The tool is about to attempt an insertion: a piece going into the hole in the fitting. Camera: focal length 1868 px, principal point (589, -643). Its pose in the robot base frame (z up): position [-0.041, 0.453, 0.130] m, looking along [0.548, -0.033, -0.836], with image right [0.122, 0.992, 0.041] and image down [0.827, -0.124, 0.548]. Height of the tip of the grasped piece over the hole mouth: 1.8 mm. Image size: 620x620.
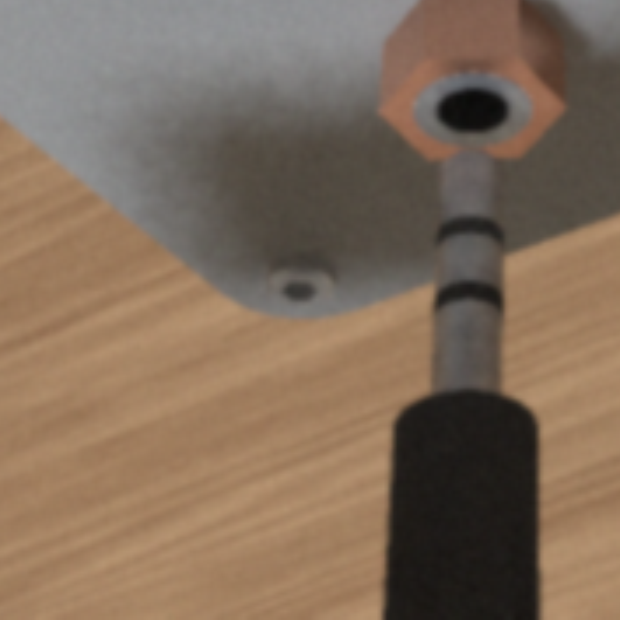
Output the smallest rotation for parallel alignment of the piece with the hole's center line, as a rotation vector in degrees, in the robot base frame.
[0, 1, 0]
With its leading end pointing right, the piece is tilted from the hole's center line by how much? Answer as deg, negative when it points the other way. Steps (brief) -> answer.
Leading end at (471, 162)
20 mm back along its center line: (462, 566)
If it were straight, that would be at (466, 569)
The difference has a component of 4.3 px left
At about 22.47 px/mm, that's 4.3 / 22.47 = 0.2 mm
Its rear end leans asin(0.2 / 20) = 1° that way, so its leading end points right
=> +1
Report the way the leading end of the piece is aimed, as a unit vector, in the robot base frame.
[0.01, 0.01, -1.00]
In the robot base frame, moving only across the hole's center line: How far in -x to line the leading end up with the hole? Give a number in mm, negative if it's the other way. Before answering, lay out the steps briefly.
Move right ≈ 0.0 mm, along [0.16, 0.99, 0.00]
Move away from the camera ≈ -2.0 mm, along [0.99, -0.16, 0.00]
x: 0.0 × 0.16 + -2.0 × 0.99 = -2.0 mm
=> +2.0
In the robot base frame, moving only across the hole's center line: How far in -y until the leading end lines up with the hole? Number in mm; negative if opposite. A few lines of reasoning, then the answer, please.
Move right ≈ 0.0 mm, along [0.16, 0.99, 0.00]
Move away from the camera ≈ -2.0 mm, along [0.99, -0.16, 0.00]
y: 0.0 × 0.99 + -2.0 × -0.16 = 0.3 mm
=> -0.3
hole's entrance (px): (472, 110)
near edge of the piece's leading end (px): (472, 148)
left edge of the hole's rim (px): (435, 110)
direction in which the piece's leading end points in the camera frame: [-0.03, -0.54, 0.84]
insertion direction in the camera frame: [-0.04, -0.55, 0.84]
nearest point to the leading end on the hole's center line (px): (472, 139)
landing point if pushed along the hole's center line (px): (472, 133)
